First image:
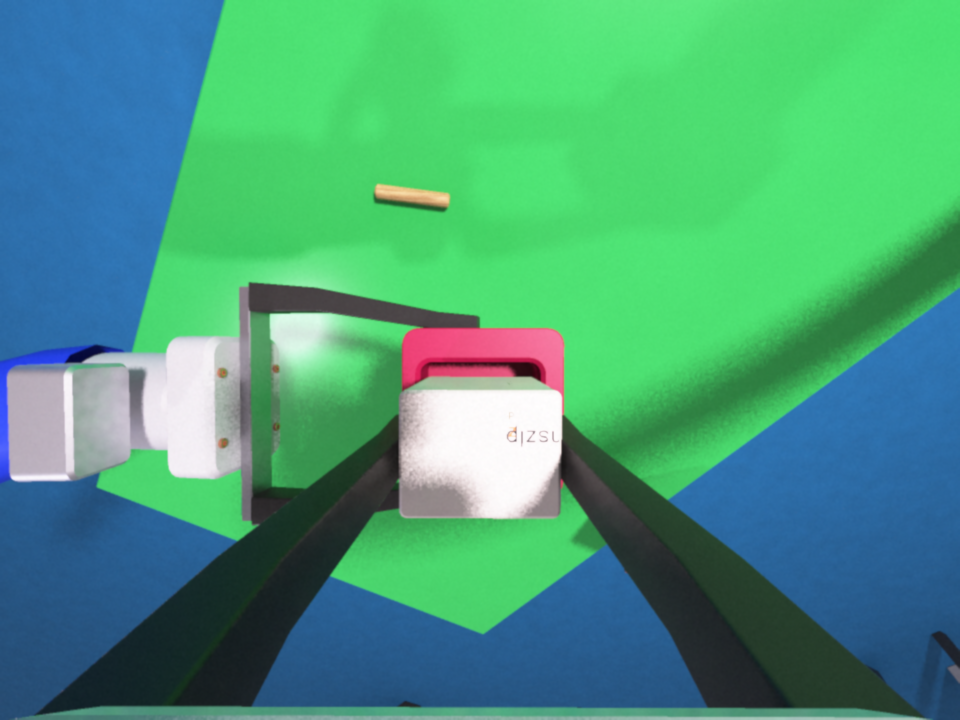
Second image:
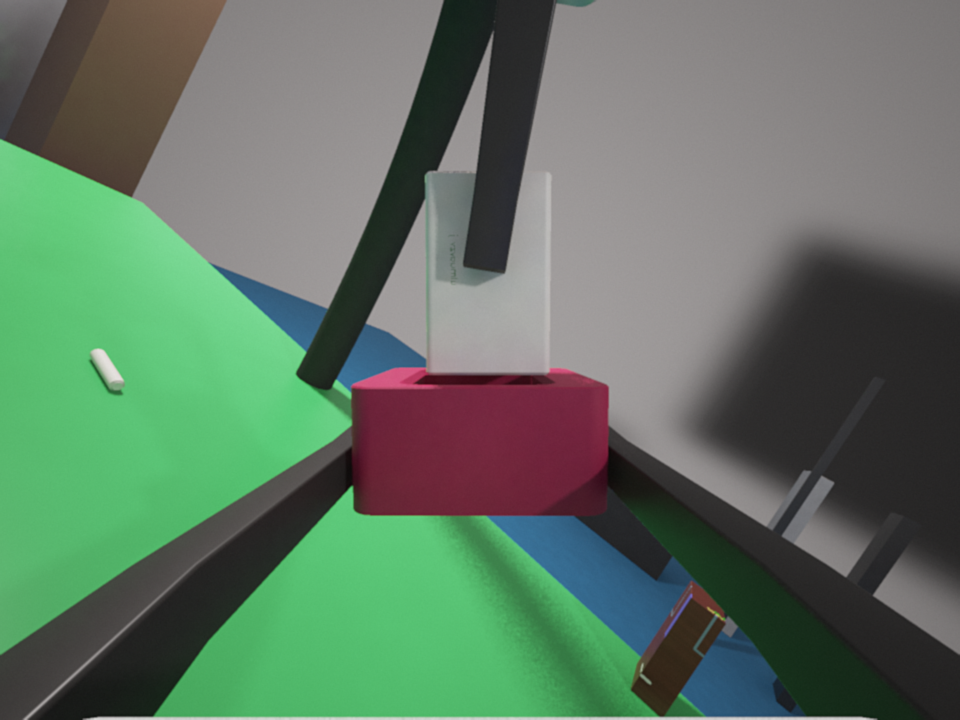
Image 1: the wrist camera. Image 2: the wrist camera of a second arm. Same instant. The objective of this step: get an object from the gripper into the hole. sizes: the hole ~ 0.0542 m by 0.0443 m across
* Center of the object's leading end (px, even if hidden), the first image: (480, 419)
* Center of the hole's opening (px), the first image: (480, 411)
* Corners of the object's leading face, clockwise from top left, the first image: (427, 378), (532, 378), (532, 461), (427, 460)
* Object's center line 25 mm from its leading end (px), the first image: (480, 431)
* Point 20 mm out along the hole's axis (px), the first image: (480, 419)
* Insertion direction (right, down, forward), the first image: [0.00, -0.03, 1.00]
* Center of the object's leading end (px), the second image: (486, 369)
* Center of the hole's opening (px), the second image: (477, 375)
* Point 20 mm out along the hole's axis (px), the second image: (477, 320)
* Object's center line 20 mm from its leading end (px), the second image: (486, 313)
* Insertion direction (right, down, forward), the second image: [0.00, 1.00, 0.06]
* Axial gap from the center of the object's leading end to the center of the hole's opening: 2 mm
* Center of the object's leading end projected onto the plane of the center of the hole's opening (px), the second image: (486, 375)
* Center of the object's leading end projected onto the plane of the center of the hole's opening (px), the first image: (480, 419)

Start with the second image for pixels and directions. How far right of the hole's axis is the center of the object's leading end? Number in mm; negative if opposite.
3

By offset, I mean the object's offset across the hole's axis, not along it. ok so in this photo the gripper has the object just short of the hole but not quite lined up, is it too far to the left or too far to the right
too far to the right

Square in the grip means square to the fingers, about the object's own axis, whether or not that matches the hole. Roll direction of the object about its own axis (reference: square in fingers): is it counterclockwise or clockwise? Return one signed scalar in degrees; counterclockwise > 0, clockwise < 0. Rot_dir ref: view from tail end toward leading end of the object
0

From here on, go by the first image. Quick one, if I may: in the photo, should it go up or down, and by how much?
Up, 3 mm

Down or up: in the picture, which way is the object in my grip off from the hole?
down
